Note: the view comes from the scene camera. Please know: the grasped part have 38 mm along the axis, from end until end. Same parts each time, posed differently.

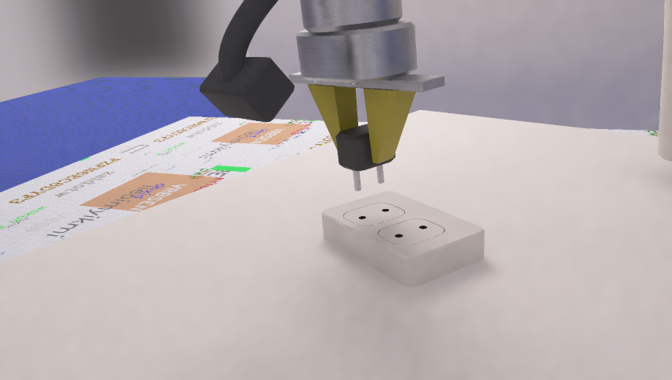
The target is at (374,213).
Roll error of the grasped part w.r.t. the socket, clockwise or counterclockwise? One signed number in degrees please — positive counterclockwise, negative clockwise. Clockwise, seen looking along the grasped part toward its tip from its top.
2
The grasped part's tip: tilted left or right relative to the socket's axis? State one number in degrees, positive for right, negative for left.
3
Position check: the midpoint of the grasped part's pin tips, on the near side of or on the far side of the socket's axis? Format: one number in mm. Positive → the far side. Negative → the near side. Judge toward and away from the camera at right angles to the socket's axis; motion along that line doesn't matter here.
2.9
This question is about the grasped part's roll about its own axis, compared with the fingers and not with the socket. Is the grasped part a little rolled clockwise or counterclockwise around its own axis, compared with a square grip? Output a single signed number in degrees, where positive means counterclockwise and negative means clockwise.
-6
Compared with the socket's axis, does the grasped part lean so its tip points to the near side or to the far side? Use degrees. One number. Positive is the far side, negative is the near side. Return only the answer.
-1
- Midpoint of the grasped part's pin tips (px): (369,186)
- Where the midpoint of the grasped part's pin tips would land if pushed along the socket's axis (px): (371,212)

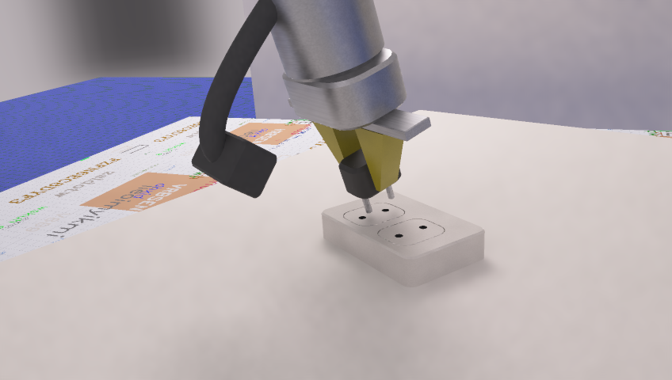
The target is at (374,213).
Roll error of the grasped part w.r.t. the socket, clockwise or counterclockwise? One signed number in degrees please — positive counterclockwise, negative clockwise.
-2
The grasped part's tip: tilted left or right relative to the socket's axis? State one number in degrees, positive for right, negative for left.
13
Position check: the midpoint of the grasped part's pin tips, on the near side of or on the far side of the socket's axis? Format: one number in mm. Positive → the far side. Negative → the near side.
3.1
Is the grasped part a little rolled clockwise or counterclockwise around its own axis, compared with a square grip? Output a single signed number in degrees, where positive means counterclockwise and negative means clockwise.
-3
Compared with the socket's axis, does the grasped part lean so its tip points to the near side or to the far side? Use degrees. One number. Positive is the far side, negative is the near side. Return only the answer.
11
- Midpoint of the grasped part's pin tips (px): (380,204)
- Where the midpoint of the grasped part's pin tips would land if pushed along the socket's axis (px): (381,211)

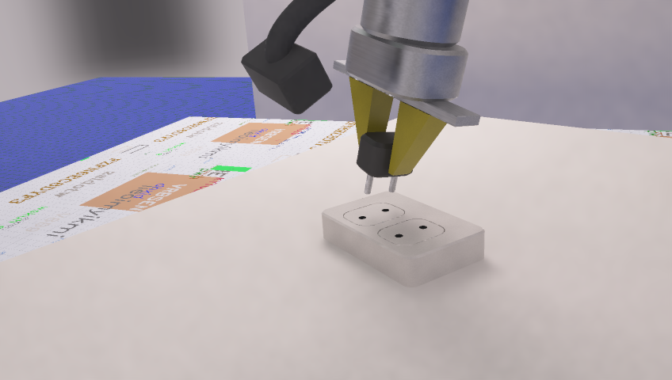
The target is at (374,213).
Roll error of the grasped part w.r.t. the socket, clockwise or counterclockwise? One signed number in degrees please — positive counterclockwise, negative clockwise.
-6
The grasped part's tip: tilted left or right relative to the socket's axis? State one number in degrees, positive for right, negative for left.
-12
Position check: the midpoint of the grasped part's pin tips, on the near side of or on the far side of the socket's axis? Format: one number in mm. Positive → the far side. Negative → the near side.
5.1
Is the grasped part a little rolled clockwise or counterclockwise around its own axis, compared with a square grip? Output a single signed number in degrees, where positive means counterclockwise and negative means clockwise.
-6
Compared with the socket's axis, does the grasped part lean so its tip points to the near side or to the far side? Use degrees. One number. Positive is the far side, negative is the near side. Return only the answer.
3
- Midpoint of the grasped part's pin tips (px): (379,192)
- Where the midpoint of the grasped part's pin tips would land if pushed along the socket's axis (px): (380,210)

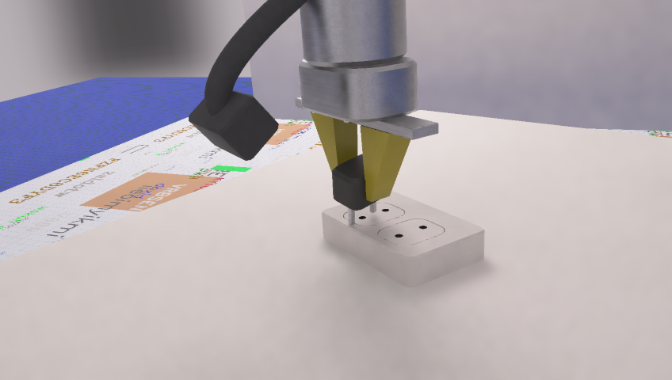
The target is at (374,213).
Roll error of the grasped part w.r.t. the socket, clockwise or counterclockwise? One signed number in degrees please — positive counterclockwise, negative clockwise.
8
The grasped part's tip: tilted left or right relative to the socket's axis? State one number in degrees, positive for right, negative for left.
-2
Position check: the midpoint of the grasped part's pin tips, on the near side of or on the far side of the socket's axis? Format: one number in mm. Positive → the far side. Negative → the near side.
-8.6
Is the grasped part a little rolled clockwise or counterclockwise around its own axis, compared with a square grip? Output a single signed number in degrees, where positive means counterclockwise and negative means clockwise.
8
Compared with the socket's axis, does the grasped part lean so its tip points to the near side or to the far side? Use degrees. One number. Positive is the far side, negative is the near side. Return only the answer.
12
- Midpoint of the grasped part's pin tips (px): (362,217)
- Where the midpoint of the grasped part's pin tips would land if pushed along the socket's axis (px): (362,219)

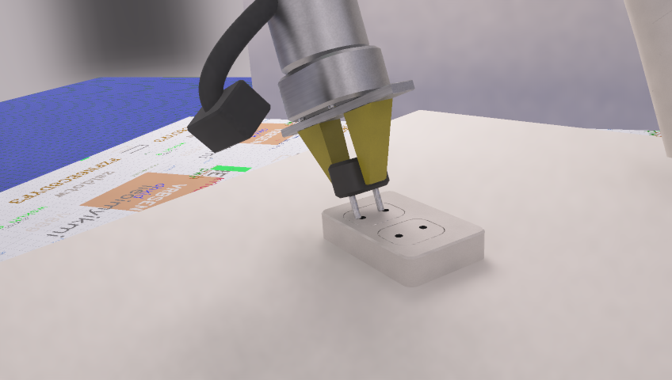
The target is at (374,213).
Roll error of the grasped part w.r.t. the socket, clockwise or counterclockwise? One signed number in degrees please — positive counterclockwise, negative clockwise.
1
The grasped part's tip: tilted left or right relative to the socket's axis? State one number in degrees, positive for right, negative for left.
13
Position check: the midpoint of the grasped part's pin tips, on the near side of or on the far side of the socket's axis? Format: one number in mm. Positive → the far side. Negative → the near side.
-2.9
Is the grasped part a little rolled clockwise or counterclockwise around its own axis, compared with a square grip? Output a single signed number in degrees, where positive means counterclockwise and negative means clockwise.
-6
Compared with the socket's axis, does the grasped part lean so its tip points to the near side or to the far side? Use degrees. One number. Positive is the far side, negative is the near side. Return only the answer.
-17
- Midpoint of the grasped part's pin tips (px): (369,214)
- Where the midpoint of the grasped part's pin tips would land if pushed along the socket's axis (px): (370,215)

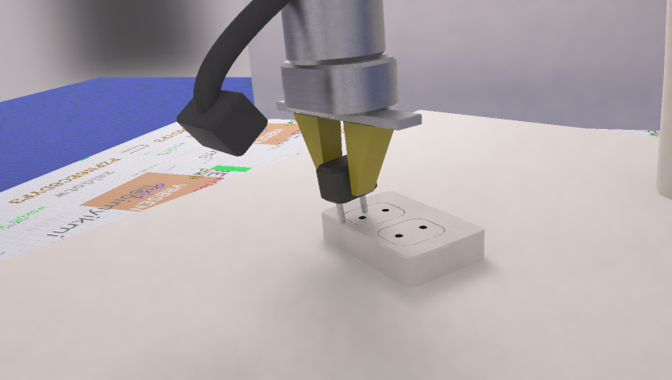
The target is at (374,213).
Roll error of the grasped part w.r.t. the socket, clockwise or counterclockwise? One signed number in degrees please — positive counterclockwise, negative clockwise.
4
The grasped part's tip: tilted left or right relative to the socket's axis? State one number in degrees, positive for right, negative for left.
7
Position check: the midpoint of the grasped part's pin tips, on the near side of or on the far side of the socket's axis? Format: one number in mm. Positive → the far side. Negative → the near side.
-6.3
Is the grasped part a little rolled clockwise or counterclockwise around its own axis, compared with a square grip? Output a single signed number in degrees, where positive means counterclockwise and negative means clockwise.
0
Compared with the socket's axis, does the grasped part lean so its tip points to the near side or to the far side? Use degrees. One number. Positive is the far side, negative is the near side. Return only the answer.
-2
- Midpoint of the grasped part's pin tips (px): (354,217)
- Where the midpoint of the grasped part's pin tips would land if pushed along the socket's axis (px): (354,218)

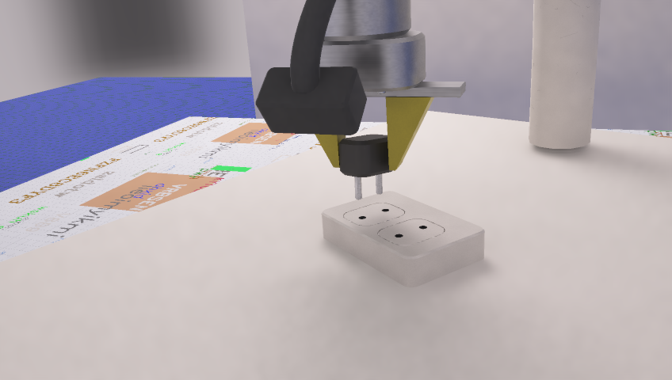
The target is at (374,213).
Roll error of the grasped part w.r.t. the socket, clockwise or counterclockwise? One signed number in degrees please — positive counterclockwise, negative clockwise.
9
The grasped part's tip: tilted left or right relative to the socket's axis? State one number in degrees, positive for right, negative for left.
-1
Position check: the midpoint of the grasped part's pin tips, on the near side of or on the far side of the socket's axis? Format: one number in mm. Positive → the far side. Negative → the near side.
-1.6
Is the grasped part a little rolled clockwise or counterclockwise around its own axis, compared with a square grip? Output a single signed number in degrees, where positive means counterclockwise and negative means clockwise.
-27
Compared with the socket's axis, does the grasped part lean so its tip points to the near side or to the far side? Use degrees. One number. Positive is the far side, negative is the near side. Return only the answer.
-8
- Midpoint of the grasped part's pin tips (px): (369,196)
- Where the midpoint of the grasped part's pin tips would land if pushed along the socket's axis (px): (370,215)

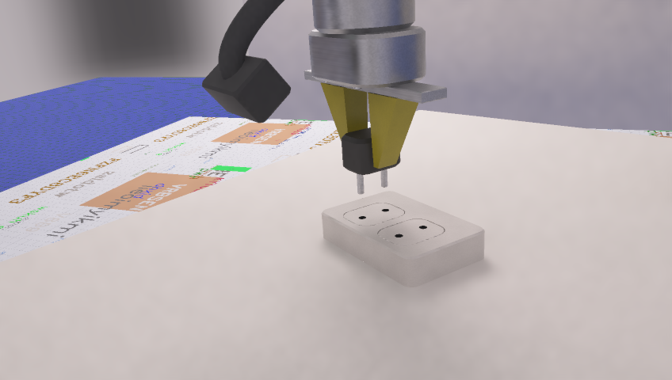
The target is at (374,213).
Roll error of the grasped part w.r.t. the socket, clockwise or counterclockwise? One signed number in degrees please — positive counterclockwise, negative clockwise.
0
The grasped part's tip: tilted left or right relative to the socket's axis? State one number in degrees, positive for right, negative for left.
0
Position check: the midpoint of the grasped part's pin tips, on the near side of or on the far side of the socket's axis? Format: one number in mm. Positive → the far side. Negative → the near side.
0.0
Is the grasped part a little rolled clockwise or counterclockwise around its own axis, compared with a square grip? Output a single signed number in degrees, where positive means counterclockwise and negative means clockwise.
0
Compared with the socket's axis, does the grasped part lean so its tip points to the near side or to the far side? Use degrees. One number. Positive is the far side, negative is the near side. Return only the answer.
0
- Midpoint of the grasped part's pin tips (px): (372,190)
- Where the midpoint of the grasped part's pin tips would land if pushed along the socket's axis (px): (374,213)
